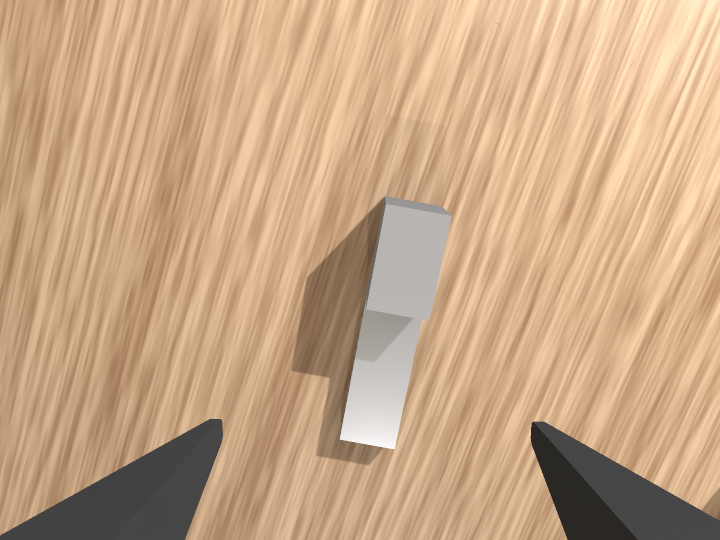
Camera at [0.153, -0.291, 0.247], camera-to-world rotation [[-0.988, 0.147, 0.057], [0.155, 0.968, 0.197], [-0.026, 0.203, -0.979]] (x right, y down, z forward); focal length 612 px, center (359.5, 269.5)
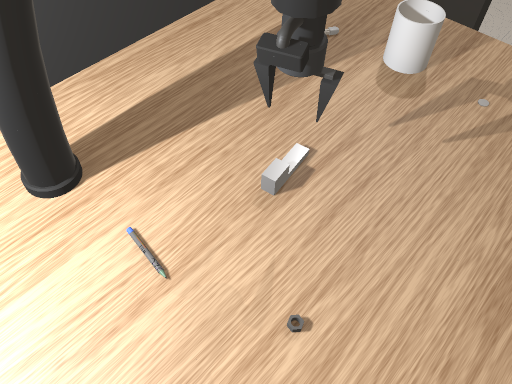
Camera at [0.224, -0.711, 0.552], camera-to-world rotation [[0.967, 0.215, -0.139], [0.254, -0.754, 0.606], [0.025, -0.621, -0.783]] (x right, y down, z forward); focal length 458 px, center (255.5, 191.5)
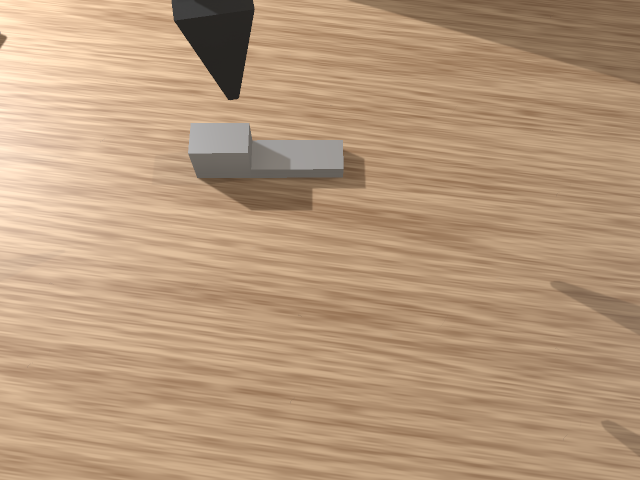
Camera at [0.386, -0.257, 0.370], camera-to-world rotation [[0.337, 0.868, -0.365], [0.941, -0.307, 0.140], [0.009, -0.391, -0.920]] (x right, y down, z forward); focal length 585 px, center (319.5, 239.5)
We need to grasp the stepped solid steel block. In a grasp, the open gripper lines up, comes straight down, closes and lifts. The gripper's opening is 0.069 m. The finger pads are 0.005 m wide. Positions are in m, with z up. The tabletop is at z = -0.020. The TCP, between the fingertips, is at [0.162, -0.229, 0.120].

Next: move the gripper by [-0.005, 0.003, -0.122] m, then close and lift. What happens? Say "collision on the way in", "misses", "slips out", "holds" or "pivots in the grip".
holds

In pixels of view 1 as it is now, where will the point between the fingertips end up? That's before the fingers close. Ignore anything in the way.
[387, 302]

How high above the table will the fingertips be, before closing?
0.018 m

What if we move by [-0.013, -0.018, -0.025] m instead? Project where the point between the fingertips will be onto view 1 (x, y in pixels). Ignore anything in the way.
[415, 313]

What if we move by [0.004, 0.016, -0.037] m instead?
[372, 424]

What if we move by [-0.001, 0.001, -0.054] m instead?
[377, 351]

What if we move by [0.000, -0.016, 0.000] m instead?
[364, 363]

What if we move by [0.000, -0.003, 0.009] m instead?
[373, 437]

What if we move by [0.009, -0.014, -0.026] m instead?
[332, 338]

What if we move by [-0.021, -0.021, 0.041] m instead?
[495, 407]
